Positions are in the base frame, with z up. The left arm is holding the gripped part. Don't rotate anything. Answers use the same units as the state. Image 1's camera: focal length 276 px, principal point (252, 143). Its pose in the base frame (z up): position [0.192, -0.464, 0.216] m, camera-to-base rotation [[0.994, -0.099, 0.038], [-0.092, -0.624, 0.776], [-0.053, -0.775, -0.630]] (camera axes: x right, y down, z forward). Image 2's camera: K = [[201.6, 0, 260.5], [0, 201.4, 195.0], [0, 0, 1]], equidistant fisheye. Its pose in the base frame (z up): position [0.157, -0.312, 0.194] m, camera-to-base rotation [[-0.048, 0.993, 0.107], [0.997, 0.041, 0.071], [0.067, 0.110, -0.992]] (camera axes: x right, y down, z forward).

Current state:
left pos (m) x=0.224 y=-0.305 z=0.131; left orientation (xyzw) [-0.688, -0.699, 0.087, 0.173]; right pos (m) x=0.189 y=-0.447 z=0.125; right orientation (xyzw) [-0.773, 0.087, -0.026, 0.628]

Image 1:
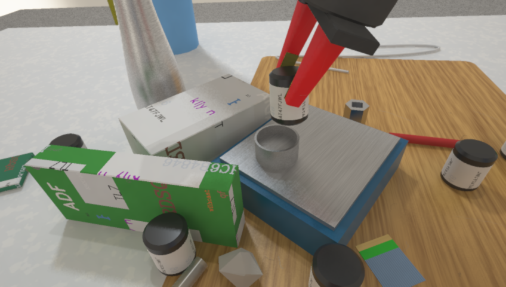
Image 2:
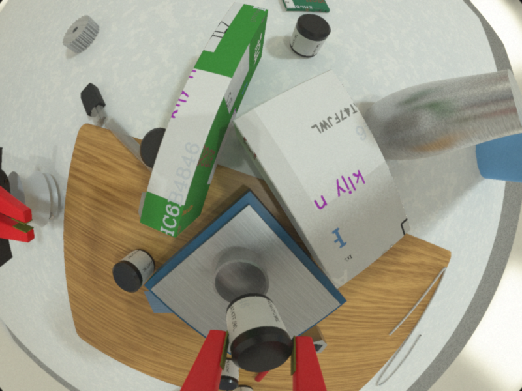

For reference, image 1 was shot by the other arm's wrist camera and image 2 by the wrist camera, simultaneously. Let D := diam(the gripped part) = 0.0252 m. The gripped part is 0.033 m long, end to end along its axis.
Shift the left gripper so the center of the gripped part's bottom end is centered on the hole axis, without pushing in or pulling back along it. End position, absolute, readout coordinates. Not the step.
x=0.214 y=-0.310 z=0.131
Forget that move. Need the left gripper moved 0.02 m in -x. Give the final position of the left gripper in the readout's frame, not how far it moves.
x=0.204 y=-0.305 z=0.131
